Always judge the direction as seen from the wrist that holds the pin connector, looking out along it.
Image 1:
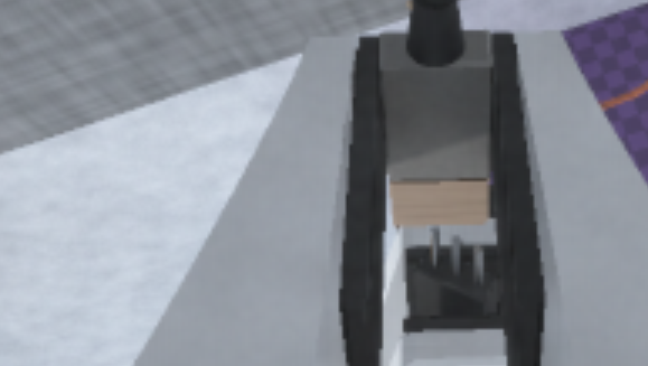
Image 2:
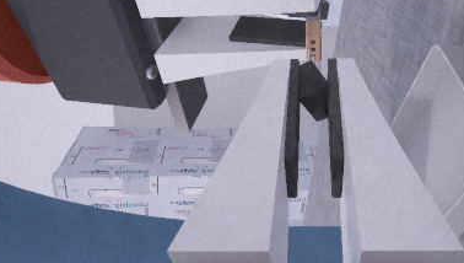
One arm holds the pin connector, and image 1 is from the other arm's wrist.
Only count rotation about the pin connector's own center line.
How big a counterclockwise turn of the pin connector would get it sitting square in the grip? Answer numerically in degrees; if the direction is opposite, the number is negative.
-29.9
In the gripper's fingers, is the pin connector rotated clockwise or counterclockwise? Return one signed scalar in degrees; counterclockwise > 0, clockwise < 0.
29.9
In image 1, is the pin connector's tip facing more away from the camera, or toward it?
Toward
